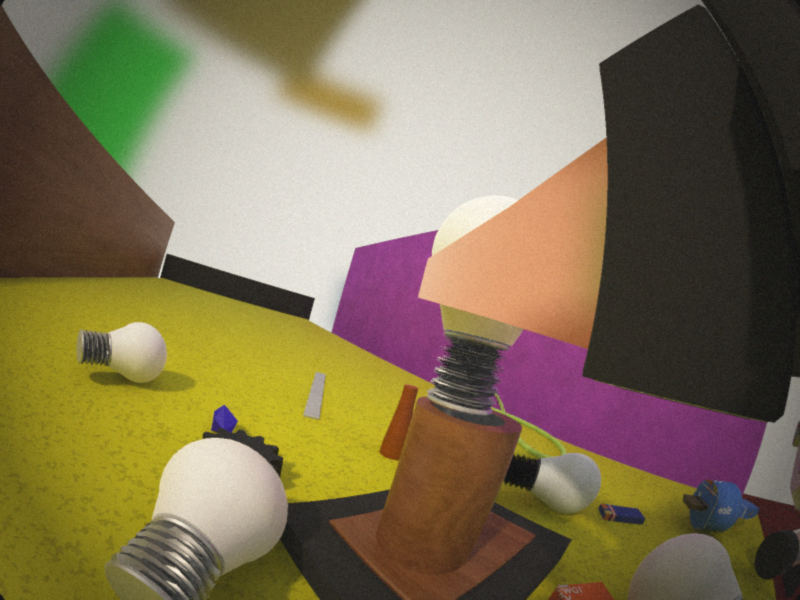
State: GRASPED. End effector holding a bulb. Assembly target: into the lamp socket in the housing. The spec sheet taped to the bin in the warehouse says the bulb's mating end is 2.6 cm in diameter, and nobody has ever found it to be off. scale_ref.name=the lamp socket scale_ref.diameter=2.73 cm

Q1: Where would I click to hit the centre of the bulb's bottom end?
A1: (459, 405)
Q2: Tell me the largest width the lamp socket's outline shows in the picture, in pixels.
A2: 73 px
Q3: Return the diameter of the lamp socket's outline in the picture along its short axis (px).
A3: 16 px
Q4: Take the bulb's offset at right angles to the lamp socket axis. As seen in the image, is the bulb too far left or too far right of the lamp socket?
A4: Too far left
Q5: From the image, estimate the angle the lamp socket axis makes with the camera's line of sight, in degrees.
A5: 78 degrees
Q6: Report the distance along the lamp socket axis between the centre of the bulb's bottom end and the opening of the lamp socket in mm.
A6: 1.6 mm
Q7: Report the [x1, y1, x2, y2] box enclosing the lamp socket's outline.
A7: [434, 401, 505, 426]
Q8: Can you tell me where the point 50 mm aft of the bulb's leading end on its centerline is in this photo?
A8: (492, 275)
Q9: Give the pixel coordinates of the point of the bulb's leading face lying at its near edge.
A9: (456, 411)
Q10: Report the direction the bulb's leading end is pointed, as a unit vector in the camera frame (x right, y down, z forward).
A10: [-0.26, 0.96, -0.10]
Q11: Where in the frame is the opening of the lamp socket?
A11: (470, 413)
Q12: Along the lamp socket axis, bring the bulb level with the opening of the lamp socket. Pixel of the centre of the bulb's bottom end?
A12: (457, 409)
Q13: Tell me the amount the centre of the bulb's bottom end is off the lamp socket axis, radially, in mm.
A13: 4.7 mm
